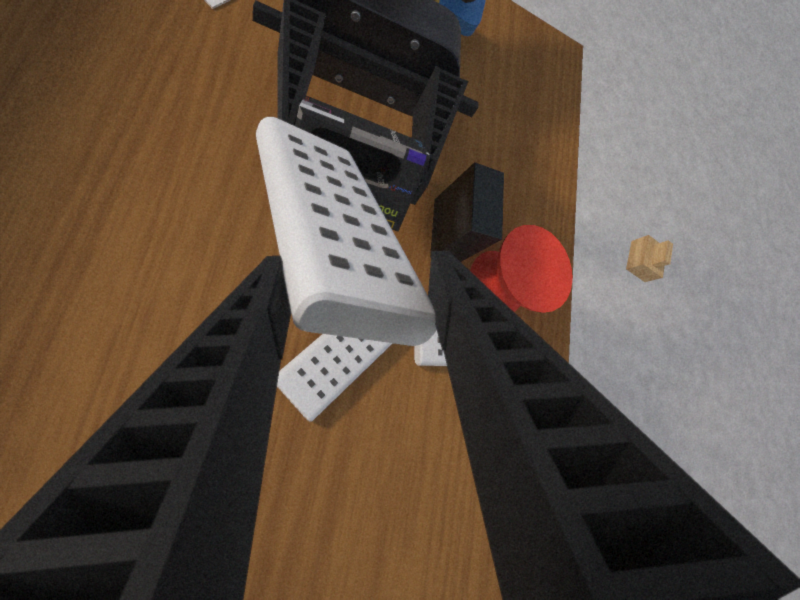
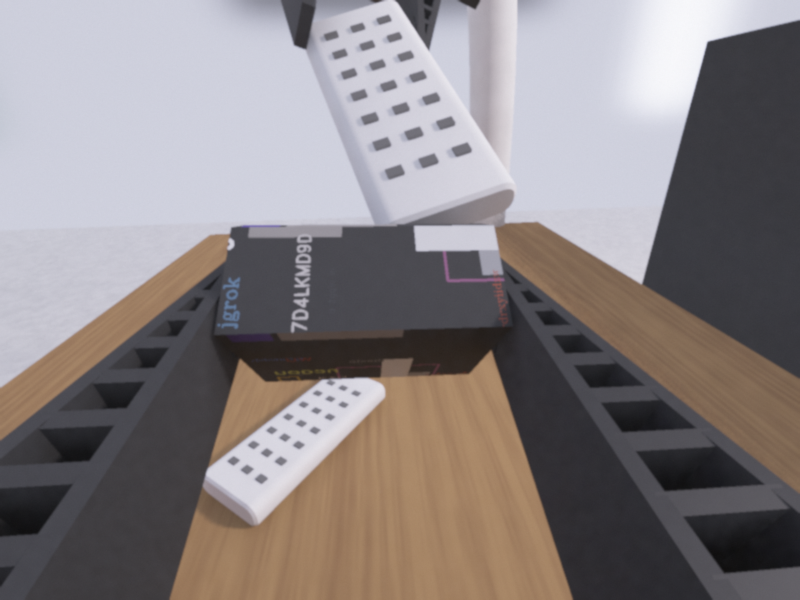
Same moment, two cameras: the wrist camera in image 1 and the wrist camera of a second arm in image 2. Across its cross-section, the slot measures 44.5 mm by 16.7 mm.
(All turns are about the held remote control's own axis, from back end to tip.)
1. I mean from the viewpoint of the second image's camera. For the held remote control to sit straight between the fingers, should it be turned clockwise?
Yes
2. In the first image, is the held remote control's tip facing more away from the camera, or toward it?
Away
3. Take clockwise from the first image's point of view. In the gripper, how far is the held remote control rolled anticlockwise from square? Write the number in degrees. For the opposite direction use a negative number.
-30.3
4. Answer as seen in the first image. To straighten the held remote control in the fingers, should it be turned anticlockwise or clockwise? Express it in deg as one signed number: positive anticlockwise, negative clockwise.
30.3
